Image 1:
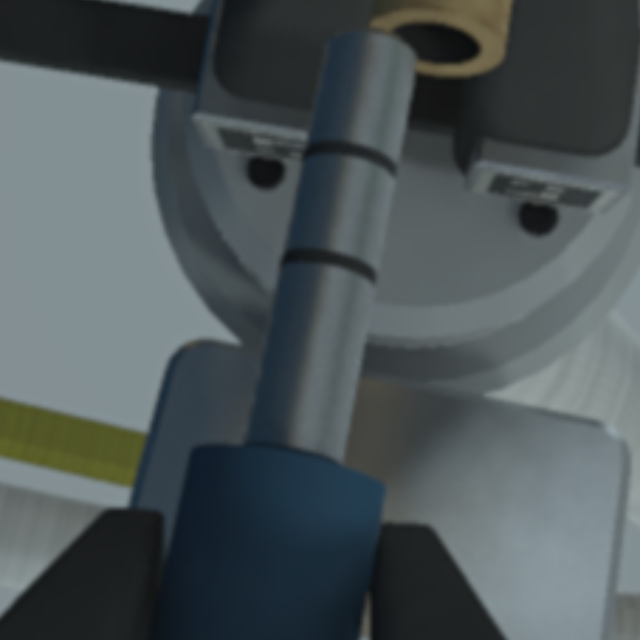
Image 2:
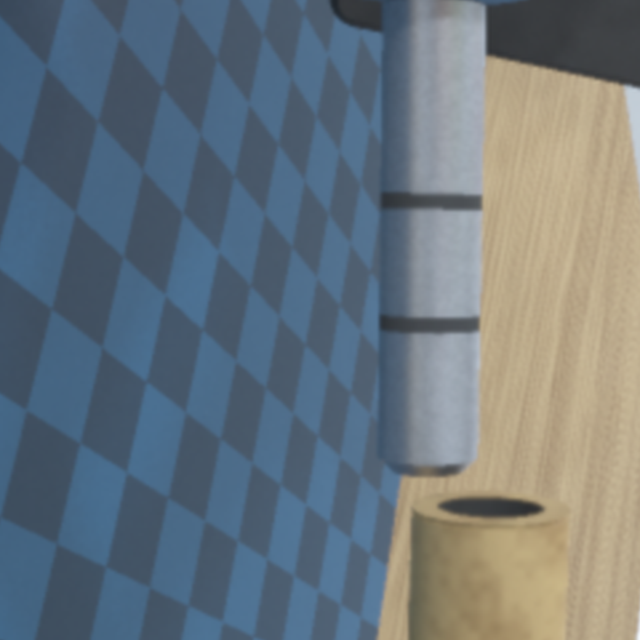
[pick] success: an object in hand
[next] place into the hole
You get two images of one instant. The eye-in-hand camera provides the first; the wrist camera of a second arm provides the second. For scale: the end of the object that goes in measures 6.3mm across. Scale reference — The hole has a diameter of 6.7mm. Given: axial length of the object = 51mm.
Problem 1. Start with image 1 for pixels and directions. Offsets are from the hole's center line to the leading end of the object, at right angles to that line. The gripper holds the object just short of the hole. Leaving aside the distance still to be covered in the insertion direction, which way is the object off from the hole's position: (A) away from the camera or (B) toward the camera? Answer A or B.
B
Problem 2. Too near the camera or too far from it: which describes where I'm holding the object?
Too near the camera.
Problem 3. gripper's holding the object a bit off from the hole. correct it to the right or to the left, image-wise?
to the right
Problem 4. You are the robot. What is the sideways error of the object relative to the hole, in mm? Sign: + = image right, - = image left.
-4.2 mm
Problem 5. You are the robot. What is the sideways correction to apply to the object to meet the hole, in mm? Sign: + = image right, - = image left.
+4.2 mm
